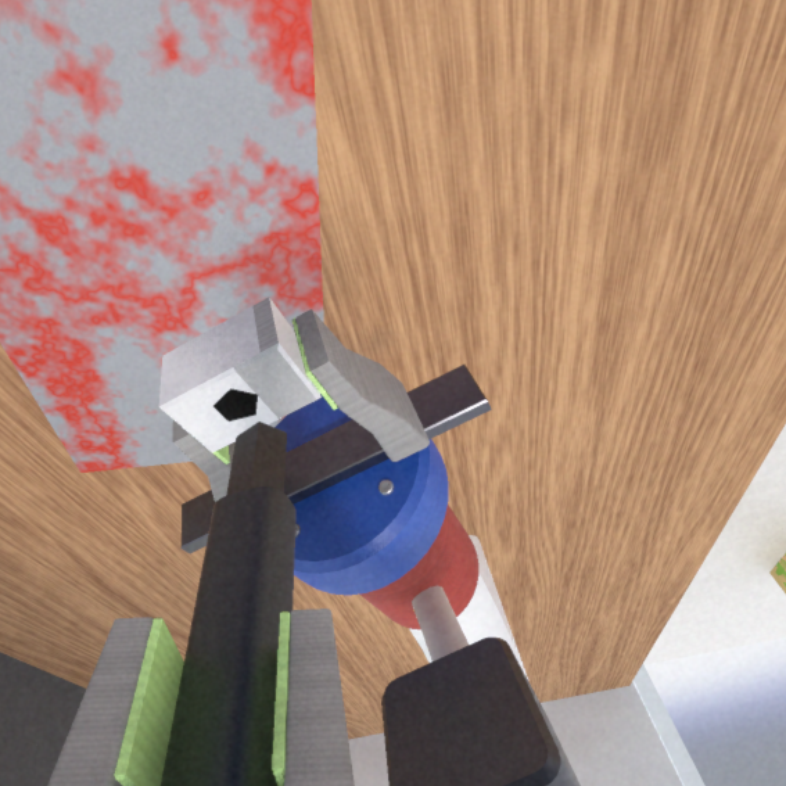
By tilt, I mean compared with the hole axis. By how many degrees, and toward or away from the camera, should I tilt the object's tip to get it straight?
3.3 degrees, toward the camera.
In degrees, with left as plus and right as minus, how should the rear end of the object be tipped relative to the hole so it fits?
-10.3°
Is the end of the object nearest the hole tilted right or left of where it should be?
right
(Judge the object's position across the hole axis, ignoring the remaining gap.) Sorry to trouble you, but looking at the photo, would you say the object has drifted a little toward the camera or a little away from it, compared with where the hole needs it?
toward
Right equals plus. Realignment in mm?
-5.2 mm
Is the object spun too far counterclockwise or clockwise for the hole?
Clockwise
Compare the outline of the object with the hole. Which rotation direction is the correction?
Counterclockwise
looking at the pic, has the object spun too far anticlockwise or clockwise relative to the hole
clockwise
